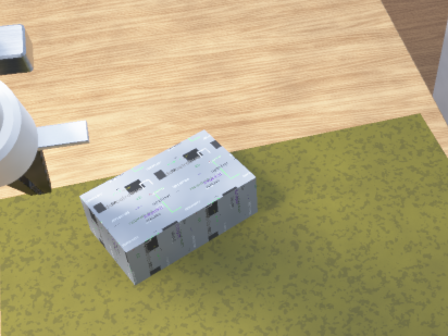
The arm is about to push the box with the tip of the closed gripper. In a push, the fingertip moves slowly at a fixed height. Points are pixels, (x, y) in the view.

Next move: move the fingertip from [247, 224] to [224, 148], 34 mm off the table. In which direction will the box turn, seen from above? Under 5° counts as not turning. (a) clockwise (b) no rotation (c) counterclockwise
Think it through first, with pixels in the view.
In the view, it goes mostly up.
The center of mass is at [171, 204]. Projected to the push's height, it's at [169, 196].
The push's line passes right of the center of mass.
Pushing up, right of the center of mass, turns it counterclockwise.
Answer: c
